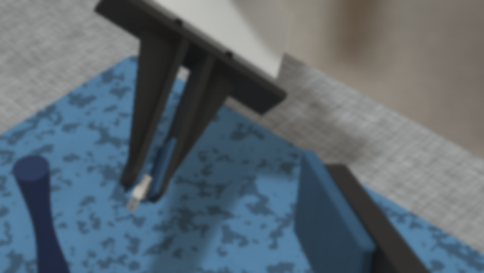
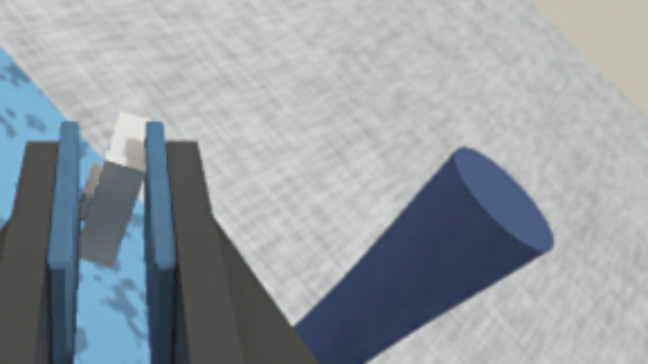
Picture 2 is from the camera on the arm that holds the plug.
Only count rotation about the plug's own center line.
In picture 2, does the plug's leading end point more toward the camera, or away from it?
away
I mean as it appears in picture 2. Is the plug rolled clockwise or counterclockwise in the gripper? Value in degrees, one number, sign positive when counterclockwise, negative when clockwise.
-16
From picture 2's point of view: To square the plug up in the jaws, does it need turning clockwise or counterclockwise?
counterclockwise
